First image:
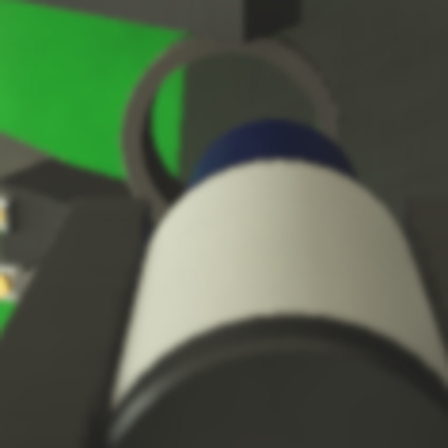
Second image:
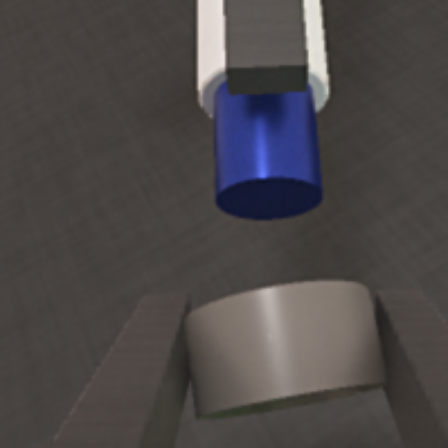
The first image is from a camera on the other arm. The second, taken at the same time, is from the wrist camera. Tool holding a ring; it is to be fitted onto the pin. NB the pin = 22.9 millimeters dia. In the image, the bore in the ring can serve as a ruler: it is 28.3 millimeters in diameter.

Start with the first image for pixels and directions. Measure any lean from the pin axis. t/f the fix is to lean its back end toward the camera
true

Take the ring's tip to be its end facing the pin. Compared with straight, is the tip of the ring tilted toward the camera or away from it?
The tip is tilted 7° toward the camera.

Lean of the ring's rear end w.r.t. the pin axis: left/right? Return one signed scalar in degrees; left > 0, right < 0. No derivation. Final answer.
-1

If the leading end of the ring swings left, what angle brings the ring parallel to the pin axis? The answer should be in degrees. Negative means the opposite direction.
-1

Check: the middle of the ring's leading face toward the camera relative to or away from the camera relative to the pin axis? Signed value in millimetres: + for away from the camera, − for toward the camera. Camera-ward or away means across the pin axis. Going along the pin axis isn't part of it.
0

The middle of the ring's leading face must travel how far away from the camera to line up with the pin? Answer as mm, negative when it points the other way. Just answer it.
0
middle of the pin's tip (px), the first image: [274, 201]
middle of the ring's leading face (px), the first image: [230, 143]
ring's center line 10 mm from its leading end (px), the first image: [233, 130]
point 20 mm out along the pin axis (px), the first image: [271, 152]
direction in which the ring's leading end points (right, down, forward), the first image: [-0.03, 0.16, -0.99]
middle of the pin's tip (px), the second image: [269, 200]
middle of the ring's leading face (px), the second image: [276, 308]
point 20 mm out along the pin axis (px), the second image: [274, 292]
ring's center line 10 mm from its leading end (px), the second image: [286, 361]
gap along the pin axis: 25 mm
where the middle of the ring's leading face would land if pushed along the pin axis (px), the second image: [270, 187]
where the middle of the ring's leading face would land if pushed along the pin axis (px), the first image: [226, 202]

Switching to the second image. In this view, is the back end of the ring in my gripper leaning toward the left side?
No
